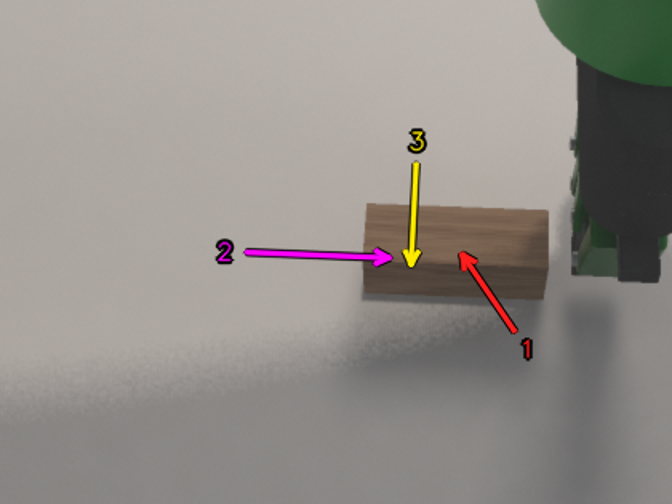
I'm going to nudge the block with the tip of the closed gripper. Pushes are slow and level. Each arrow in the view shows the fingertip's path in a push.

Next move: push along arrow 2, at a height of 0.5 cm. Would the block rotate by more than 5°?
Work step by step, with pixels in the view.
The push goes from [246, 252] to [388, 257].
In the view, it goes mostly right.
The center of mass is at [455, 252]. Projected to the push's height, it's at [454, 260].
The push's line passes through the center of mass.
Pushing right, through the center of mass, slides it with almost no turn.
Answer: No
